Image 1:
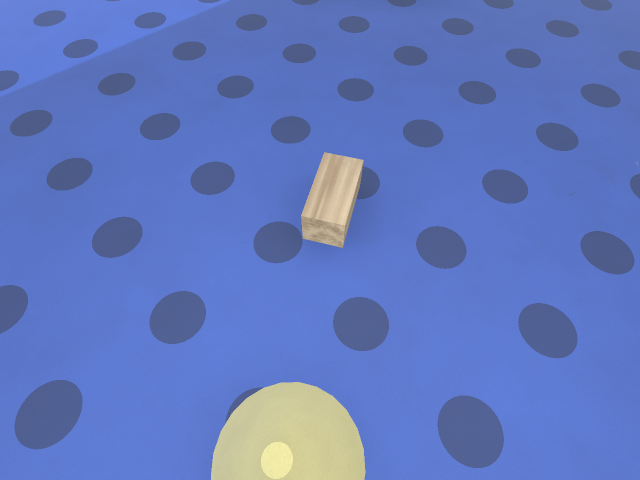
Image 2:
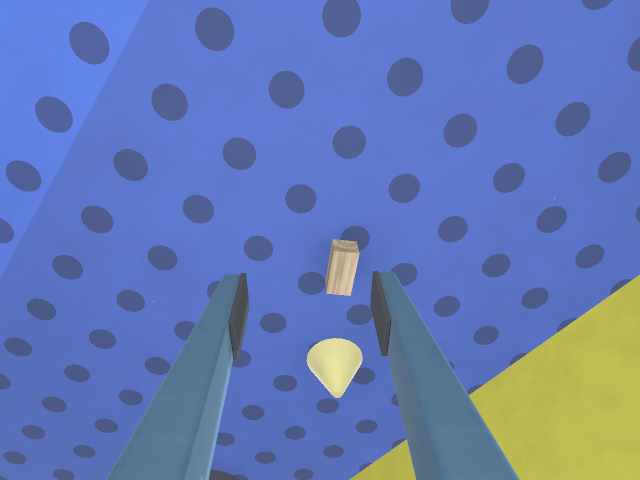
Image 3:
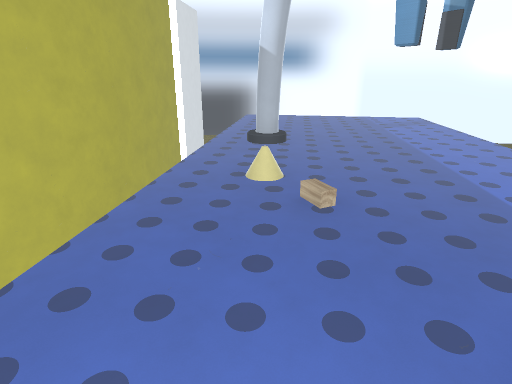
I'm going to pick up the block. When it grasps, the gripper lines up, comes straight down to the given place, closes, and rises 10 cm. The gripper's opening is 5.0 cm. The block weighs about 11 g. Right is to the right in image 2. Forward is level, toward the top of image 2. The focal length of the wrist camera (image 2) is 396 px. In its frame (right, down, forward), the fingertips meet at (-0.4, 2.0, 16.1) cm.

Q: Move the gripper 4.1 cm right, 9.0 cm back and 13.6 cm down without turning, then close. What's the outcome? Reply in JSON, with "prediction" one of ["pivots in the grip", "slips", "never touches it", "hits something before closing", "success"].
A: {"prediction": "never touches it"}

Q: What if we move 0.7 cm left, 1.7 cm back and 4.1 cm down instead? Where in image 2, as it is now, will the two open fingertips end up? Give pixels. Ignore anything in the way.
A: (246, 270) and (343, 268)

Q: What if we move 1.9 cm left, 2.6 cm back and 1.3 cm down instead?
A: (216, 319) and (323, 317)

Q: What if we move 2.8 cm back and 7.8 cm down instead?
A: (268, 251) and (350, 250)

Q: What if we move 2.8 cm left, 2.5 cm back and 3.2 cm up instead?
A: (164, 400) and (302, 397)

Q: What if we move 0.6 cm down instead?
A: (249, 281) and (369, 279)

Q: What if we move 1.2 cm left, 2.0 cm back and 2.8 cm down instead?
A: (235, 288) and (337, 286)

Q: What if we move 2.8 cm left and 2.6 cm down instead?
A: (194, 257) and (303, 255)
